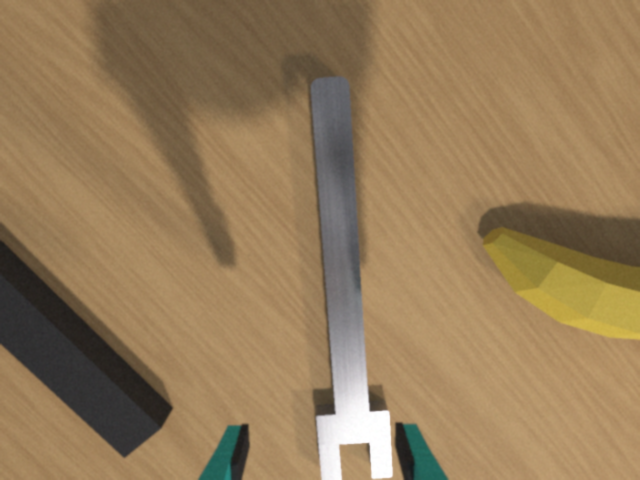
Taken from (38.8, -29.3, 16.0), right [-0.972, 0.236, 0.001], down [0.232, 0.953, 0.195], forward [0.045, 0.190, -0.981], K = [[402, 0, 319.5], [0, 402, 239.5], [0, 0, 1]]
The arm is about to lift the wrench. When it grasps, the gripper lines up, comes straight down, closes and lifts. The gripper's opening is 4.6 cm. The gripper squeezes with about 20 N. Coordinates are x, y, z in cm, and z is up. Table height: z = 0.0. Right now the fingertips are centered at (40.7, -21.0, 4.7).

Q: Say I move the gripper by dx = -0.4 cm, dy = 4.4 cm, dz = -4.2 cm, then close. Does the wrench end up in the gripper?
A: Yes

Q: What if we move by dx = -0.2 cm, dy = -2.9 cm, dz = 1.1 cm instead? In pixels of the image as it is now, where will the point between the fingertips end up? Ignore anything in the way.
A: (305, 369)

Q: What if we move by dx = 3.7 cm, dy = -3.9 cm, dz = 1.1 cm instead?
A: (158, 369)

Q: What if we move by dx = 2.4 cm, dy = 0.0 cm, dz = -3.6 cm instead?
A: (265, 386)

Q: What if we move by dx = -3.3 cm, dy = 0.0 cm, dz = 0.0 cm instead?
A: (423, 411)
